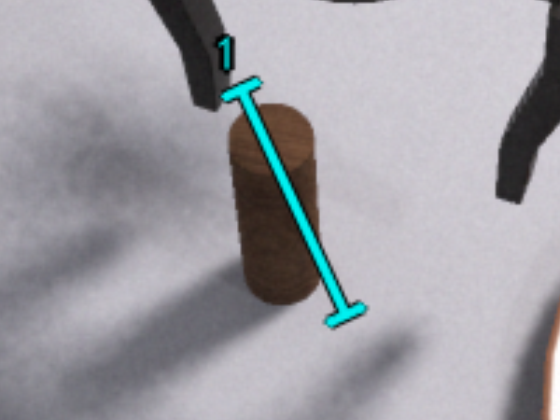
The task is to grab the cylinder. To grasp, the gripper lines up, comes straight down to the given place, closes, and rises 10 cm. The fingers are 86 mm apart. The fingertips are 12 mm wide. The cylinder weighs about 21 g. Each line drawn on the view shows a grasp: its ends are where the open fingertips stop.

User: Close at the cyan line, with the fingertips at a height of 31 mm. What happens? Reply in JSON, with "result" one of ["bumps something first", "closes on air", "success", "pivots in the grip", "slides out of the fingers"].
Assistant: {"result": "success"}
